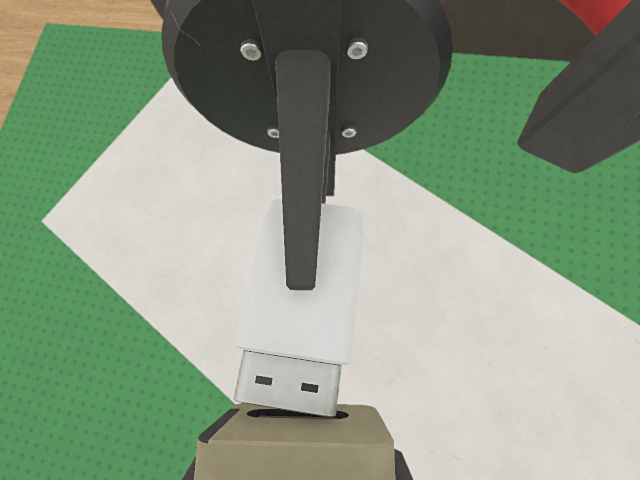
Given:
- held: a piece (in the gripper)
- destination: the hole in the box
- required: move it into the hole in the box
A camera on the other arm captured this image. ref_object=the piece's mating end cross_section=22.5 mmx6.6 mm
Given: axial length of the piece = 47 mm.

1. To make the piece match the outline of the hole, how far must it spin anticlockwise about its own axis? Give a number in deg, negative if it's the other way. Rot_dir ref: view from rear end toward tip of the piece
0.0
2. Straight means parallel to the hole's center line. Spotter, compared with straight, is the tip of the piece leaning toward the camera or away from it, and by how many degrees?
Toward the camera, 4.1°
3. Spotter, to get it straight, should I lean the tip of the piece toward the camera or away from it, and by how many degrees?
Away from the camera, 4.1°
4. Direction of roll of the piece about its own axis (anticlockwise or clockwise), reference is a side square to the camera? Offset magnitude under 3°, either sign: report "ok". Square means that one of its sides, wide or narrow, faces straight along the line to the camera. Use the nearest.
clockwise
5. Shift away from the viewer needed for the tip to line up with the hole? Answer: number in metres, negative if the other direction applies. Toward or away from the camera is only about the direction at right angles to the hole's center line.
0.004
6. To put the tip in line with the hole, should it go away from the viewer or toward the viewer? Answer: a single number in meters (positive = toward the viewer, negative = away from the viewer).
-0.004
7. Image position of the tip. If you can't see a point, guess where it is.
x=284, y=407
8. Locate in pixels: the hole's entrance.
x=297, y=413
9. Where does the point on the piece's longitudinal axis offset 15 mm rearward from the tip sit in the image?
x=295, y=335
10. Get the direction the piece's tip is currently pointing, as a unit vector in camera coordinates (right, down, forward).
[-0.14, 0.94, -0.32]
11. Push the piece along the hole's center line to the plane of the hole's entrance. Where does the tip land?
x=284, y=419
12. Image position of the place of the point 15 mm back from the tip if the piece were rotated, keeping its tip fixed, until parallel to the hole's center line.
x=287, y=335
